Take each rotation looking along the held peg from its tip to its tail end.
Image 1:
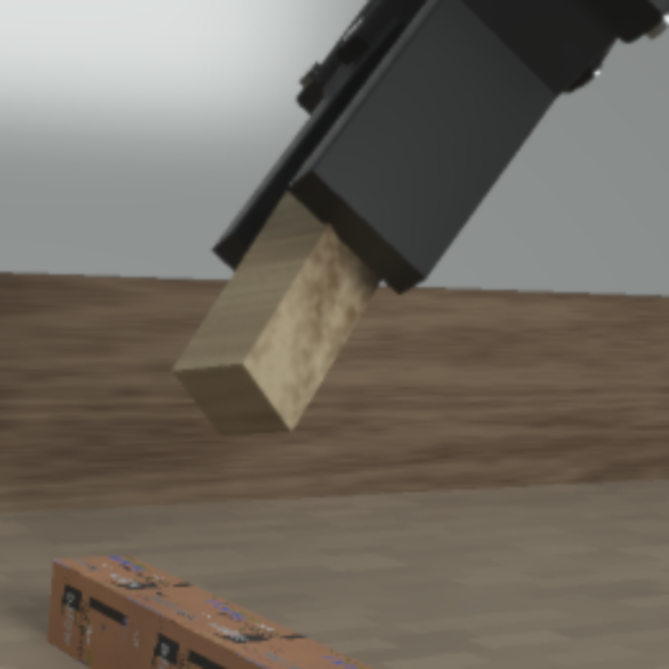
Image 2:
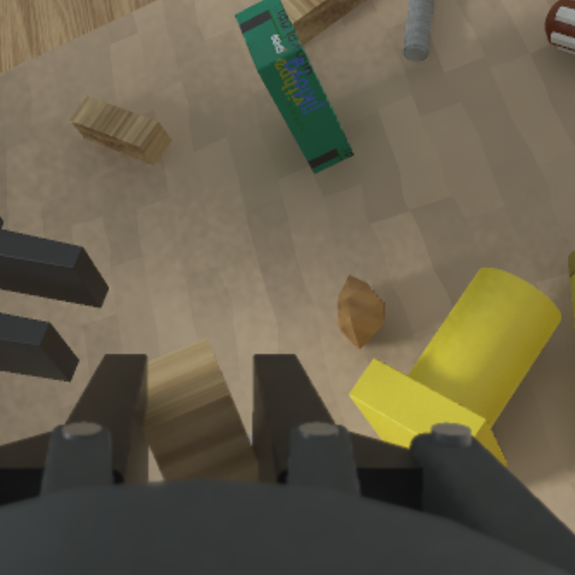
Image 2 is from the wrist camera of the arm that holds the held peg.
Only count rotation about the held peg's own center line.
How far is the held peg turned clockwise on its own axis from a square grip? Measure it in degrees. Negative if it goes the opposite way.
+22.4
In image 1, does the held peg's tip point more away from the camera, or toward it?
toward
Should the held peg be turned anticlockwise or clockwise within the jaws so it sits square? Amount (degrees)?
22.4° anticlockwise
